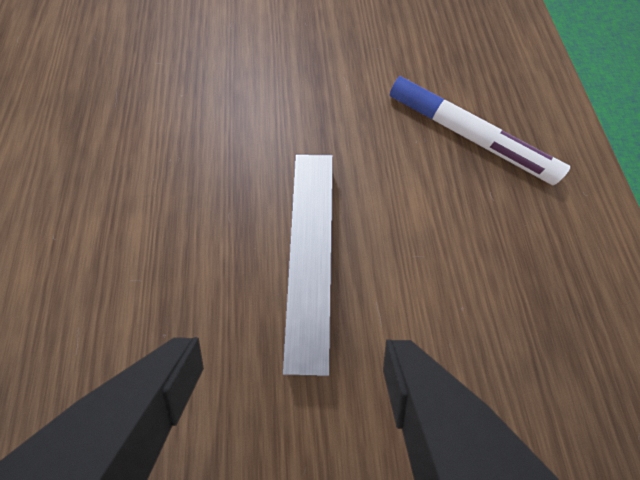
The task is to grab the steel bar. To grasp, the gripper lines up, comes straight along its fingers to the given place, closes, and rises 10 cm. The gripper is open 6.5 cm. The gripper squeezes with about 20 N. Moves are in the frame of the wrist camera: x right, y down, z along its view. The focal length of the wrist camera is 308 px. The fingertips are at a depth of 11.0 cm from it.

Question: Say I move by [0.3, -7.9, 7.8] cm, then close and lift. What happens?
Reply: The fingers miss it, and close on air.

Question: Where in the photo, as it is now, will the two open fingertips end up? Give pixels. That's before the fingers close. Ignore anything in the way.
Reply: [256, 176] and [362, 177]

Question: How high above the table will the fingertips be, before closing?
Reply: 3.9 cm
